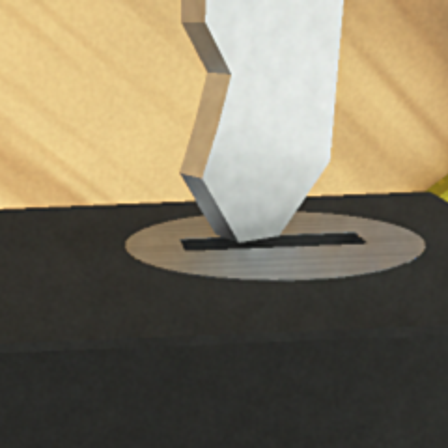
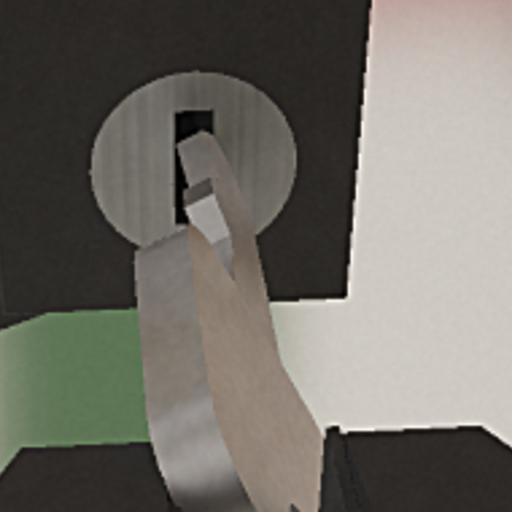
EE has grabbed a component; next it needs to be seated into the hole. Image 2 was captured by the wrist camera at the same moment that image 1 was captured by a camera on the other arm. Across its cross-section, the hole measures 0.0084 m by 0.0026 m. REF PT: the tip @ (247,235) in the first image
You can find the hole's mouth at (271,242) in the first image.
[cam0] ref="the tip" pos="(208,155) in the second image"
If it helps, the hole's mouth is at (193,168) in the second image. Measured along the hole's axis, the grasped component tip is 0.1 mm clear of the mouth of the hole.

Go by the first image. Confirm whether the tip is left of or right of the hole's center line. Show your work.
Tip at (247,235), hole at (271,242)
Gap along the axis ≈ 0.1 mm
Pushed straight in, it lands at (247,238)
Its miss has a component of 24.7 px left
Scale that way ≈ 21.58 px/mm
Offset = 24.7 / 21.58 = 1.1 mm
So: Left
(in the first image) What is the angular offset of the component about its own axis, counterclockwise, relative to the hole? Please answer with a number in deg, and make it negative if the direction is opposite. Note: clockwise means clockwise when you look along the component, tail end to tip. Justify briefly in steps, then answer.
Across its tip, its midline runs from (227,238) to (267,232)
Matched to the hole, that would run from (223,236) to (271,234)
So it's rolled about 27° counterclockwise
So: 27
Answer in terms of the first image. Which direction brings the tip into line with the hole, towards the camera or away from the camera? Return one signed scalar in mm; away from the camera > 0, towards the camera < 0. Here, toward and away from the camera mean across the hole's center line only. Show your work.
The first image: tip at (247,235), hole at (271,242)
The second image: tip at (208,155), hole at (193,168)
Let g be the gap along the axis, d the offset away from the first image's camera, and s the offset to the right in the first image
s ≈ -1.1 mm
In the first image it looks 0.3 mm out along the axis: 0.98 g + 0.22 d = 0.3
In the second image it looks 1.1 mm across the axis (right is positive): 0.95 d - 0.32 s = 1.1
Solving: g = 0.1 mm, d = 0.8 mm
So: -0.8
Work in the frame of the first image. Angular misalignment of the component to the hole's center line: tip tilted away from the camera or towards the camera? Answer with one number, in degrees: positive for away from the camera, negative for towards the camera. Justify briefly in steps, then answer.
If it were straight, the component would be seen about 78° from end-on
It's seen about 78° from end-on
Its tail end leans 78 - 78 = 0°
So: 0
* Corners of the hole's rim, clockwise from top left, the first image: (179,239), (354,232), (368,245), (184,252)
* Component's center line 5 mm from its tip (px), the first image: (252,119)
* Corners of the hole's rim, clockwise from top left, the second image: (173,111), (213,109), (212,223), (174,224)
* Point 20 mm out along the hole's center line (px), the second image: (221,343)
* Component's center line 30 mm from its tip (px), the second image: (259,444)
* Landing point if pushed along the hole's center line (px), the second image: (208,154)
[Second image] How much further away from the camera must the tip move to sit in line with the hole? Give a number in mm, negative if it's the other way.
0.8
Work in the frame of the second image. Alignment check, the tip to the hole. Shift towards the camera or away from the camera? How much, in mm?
Away, 0.8 mm
